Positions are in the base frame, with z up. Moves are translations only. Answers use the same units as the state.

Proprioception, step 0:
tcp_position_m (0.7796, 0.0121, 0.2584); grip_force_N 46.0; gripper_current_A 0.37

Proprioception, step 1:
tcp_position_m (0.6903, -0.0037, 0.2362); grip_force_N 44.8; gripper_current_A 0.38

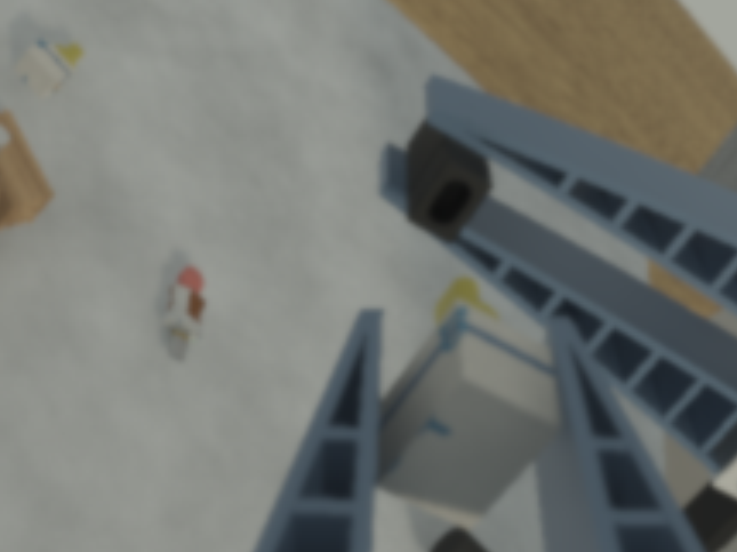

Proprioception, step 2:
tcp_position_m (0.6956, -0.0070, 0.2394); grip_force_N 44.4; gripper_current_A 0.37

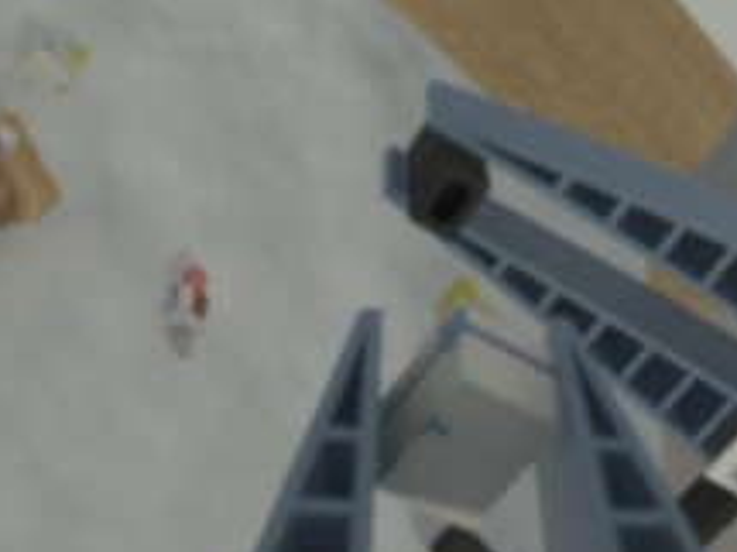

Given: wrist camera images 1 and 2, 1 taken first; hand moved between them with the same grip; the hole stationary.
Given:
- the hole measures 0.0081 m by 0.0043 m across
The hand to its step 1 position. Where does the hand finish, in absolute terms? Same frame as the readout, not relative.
(0.6903, -0.0037, 0.2362)

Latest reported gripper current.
0.37 A

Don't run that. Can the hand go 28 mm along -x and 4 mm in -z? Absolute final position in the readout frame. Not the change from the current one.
(0.6676, -0.0070, 0.2354)
